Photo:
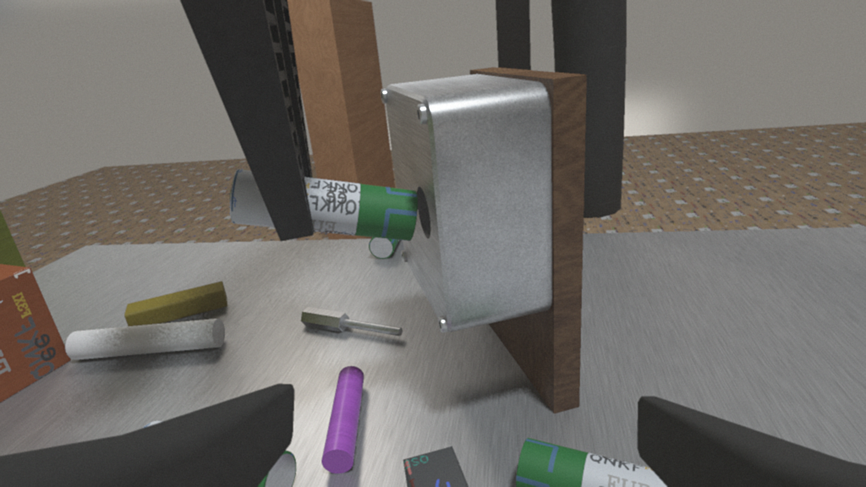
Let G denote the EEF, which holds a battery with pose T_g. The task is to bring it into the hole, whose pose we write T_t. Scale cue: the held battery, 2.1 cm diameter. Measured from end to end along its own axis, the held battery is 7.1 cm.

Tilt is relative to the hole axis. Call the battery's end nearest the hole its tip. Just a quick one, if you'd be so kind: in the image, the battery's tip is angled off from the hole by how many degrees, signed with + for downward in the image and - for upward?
+16°

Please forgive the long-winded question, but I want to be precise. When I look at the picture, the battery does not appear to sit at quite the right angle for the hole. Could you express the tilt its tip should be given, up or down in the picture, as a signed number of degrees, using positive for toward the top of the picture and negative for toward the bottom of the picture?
+16°
